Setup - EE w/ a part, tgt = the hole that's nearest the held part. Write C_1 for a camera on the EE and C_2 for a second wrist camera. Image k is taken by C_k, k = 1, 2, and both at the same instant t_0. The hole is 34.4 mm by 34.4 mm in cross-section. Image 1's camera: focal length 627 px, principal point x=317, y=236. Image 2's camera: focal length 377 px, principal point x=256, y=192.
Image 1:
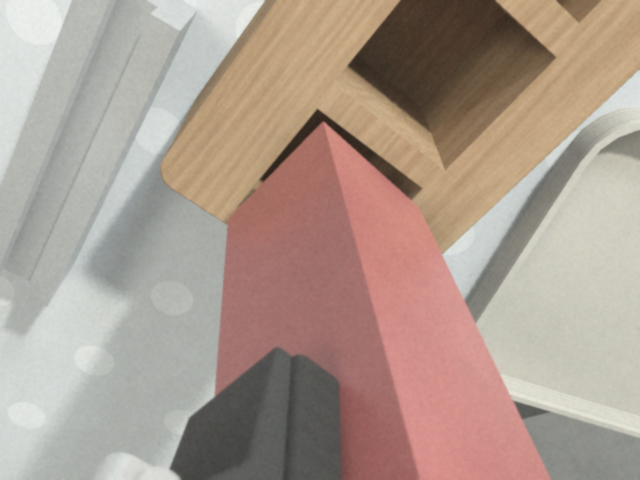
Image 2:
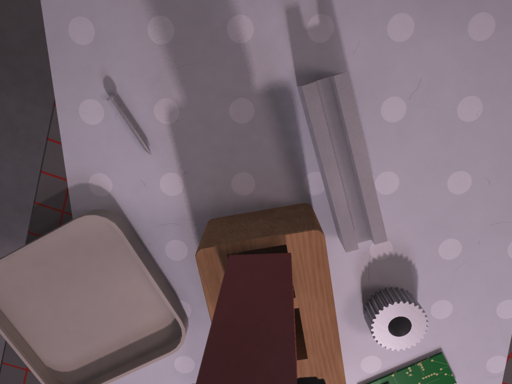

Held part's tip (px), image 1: x=324, y=213
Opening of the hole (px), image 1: x=328, y=197
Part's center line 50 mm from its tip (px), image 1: x=350, y=343
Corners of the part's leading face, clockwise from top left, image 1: x=323, y=121, x=419, y=207, x=325, y=291, x=227, y=218
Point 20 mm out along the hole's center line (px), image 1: x=328, y=238
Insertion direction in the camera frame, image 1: [0.01, -0.52, 0.86]
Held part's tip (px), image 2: x=262, y=280
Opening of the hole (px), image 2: x=261, y=276
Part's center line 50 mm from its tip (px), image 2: x=256, y=345
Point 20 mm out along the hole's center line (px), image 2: x=261, y=294
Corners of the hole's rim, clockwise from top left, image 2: x=226, y=254, x=286, y=244, x=295, y=297, x=238, y=306
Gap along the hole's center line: 7.1 mm
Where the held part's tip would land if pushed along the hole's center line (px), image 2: x=262, y=274
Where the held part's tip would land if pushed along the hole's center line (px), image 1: x=324, y=199

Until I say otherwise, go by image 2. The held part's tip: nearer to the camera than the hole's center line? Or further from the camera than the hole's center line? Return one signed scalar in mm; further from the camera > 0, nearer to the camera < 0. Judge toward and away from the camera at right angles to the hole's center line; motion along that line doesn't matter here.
-1.1

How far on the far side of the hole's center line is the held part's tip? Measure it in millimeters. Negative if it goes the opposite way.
-1.1

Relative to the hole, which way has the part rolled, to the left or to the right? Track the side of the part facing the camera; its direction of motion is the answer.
Right

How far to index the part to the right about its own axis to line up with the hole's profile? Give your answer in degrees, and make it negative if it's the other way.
-6

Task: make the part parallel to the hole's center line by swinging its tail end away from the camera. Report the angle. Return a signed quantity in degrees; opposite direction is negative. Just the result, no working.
-5

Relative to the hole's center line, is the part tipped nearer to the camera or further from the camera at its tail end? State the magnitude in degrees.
Further, 5 deg

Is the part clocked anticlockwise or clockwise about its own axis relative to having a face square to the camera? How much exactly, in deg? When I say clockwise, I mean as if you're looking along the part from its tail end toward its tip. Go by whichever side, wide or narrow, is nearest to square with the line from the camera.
Anticlockwise, 9 deg

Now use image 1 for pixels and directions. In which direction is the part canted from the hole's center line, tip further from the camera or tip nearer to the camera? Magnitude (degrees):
Further, 1 deg

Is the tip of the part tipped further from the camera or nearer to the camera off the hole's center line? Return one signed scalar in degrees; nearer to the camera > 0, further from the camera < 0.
-1
